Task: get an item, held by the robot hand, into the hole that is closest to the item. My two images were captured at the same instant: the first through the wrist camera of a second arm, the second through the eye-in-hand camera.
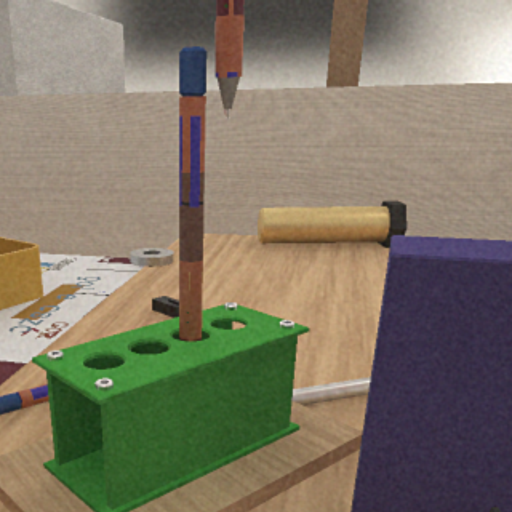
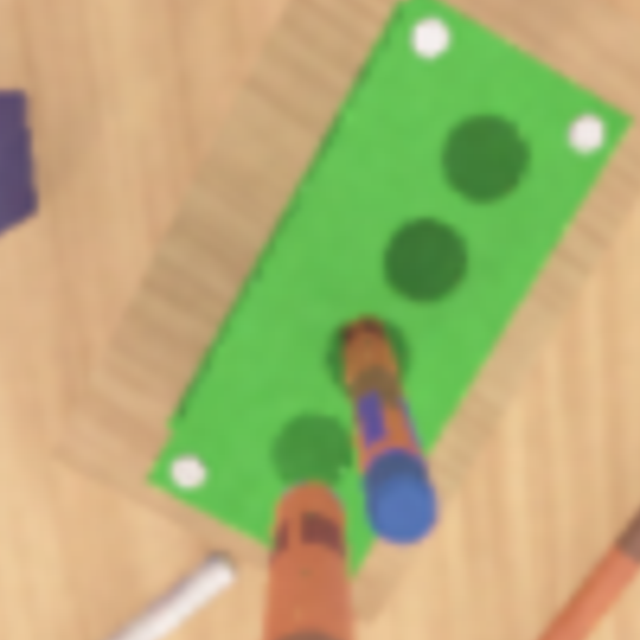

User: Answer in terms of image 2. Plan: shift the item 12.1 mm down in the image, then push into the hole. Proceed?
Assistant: No. Swing the item's tail end 4 degrees down in the image, pivoting on its leading end. Then make that move, and slide it straight in.
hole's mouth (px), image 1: [228, 322]
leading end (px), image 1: [227, 119]
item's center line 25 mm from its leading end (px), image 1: [229, 20]
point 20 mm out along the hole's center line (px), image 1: [230, 267]
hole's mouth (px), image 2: [313, 452]
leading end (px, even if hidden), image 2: [309, 495]
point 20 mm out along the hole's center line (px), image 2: [314, 485]
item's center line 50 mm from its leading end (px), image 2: [308, 620]
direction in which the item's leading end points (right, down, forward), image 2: [0.02, -0.26, 0.97]
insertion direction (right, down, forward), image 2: [0.01, -0.33, 0.95]
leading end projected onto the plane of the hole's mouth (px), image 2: [307, 379]
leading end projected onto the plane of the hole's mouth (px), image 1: [220, 334]
